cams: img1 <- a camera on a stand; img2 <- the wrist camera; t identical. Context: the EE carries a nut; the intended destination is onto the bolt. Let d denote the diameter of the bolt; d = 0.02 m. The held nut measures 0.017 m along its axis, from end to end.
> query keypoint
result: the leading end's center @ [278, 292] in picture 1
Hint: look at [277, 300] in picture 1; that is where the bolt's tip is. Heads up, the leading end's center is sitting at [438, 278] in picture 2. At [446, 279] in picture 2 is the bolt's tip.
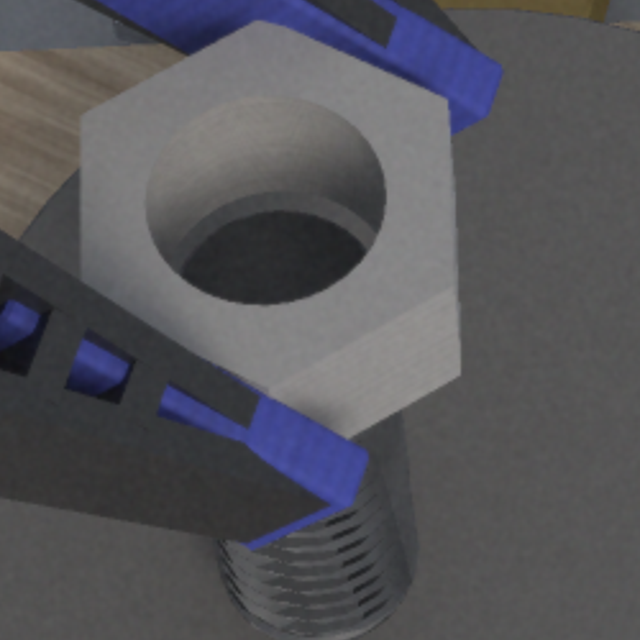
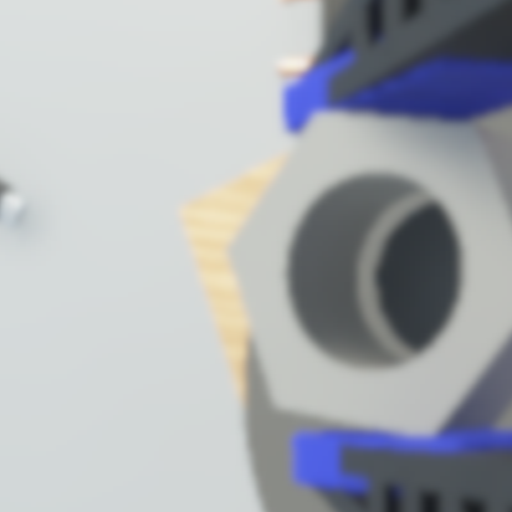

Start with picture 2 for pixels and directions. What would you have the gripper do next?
It's lined up and straight, so push it straight on.
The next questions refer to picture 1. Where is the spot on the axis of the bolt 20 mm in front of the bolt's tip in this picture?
[259, 190]
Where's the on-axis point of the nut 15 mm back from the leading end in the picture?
[267, 210]
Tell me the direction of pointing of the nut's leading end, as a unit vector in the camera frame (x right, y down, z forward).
[-0.02, 0.47, 0.88]
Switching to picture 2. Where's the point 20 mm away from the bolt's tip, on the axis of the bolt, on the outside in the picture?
[370, 270]
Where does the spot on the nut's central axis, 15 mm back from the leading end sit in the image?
[380, 271]
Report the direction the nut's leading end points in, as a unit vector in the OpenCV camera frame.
[0.50, 0.03, 0.87]
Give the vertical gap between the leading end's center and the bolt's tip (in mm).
1.7 mm
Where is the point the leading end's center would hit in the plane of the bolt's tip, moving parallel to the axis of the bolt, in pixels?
[444, 279]
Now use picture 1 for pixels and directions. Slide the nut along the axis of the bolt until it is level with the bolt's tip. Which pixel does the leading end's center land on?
[280, 302]
